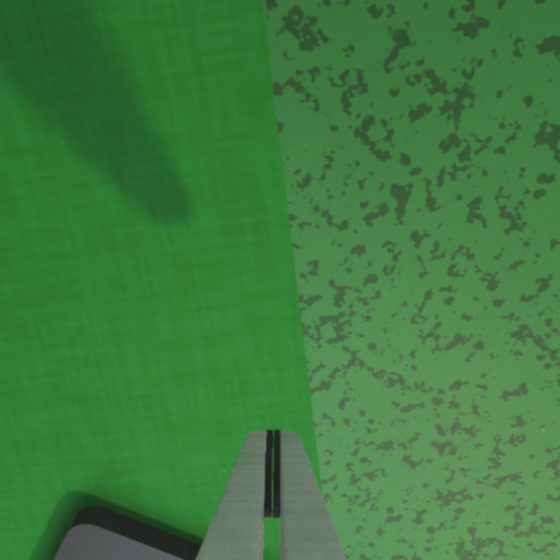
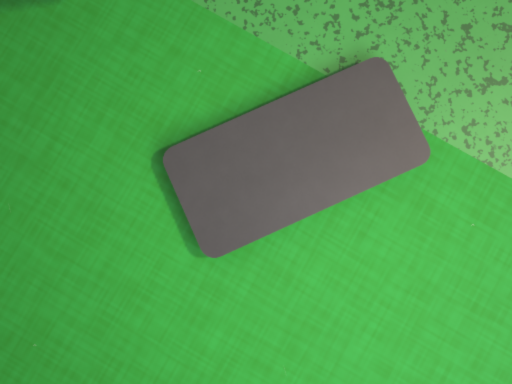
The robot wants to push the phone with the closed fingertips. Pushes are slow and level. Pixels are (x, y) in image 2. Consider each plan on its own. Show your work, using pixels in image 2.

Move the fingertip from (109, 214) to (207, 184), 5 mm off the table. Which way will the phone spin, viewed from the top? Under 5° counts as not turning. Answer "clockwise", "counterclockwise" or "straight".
Center of mass: (296, 156)
The line of the push goes through the center of mass.
That leaves almost no lever to turn it.
Answer: straight

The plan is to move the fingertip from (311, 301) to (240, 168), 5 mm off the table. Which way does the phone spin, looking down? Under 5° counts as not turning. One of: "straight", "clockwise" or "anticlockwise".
Center of mass: (296, 156)
Looking along the push, its line passes 32 mm left of the center of mass.
Pushing on the left turns it clockwise.
Answer: clockwise

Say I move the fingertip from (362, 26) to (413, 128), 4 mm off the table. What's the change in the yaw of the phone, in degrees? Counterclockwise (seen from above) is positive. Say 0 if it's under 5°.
Center of mass: (296, 156)
Looking along the push, its line passes 70 mm left of the center of mass.
Pushing on the left turns it clockwise.
Answer: -28

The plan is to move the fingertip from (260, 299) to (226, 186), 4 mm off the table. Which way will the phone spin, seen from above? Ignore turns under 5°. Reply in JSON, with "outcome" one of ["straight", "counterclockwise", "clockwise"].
Center of mass: (296, 156)
Looking along the push, its line passes 44 mm left of the center of mass.
Pushing on the left turns it clockwise.
Answer: {"outcome": "clockwise"}

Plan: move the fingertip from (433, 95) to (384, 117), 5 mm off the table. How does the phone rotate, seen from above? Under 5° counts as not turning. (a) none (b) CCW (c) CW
Center of mass: (296, 156)
The line of the push goes through the center of mass.
That leaves almost no lever to turn it.
Answer: a

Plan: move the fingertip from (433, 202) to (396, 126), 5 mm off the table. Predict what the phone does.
Center of mass: (296, 156)
Looking along the push, its line passes 61 mm right of the center of mass.
Pushing on the right turns it counterclockwise.
Answer: It slides, and turns counterclockwise by about 15° (seen from above).
